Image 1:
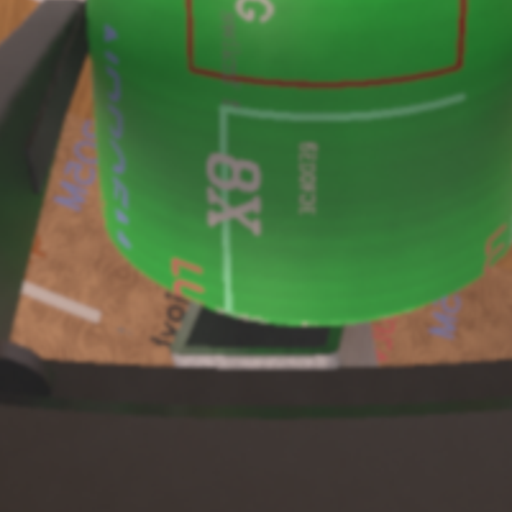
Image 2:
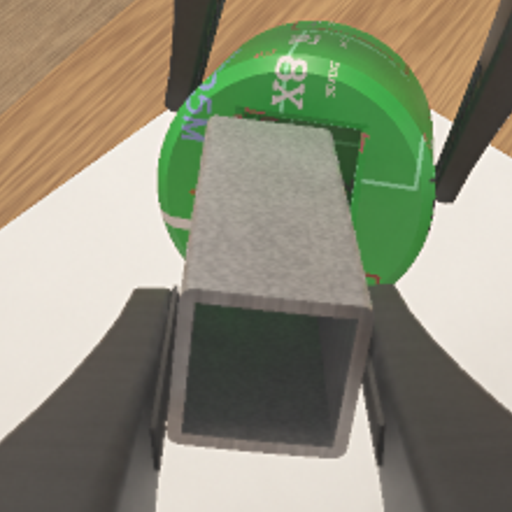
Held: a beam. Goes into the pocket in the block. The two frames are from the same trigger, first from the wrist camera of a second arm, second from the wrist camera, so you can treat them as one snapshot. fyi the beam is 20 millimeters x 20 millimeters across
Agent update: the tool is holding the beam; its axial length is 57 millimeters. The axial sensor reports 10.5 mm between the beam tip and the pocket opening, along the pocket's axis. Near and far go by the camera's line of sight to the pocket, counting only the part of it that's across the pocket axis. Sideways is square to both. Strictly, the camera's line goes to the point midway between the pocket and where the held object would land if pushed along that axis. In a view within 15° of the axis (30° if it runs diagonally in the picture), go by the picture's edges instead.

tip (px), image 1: [268, 304]
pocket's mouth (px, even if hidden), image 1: [306, 226]
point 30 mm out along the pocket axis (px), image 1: [305, 408]
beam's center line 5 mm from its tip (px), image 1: [275, 335]
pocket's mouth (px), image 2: [294, 179]
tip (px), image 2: [263, 180]
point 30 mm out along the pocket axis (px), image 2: [266, 247]
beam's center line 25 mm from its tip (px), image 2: [264, 248]
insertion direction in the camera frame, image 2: [0.12, -0.23, 0.97]
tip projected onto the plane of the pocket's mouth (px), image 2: [273, 160]
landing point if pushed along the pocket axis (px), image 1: [267, 234]

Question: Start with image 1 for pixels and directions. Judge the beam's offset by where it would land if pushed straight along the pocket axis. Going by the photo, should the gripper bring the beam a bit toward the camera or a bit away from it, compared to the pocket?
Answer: A bit away from the camera, 1.8 mm.

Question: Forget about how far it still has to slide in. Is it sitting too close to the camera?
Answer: Yes

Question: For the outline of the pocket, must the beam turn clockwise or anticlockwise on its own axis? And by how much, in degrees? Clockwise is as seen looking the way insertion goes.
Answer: 1 degree anticlockwise

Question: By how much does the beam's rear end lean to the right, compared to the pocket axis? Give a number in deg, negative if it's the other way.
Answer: 10

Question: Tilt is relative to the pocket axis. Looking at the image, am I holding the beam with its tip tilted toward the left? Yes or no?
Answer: Yes

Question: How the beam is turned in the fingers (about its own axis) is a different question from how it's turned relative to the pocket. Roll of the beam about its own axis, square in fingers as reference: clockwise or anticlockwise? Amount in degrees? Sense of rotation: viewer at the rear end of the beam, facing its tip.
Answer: 8 degrees clockwise

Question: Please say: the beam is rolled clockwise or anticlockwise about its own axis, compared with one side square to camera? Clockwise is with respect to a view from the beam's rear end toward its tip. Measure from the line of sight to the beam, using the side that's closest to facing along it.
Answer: anticlockwise

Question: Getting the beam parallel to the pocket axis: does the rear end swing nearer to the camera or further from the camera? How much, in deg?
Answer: 1 degree further

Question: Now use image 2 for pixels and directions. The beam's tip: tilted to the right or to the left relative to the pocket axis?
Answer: left

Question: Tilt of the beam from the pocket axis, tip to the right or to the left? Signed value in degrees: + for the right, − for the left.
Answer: -10

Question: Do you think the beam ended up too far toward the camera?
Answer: Yes
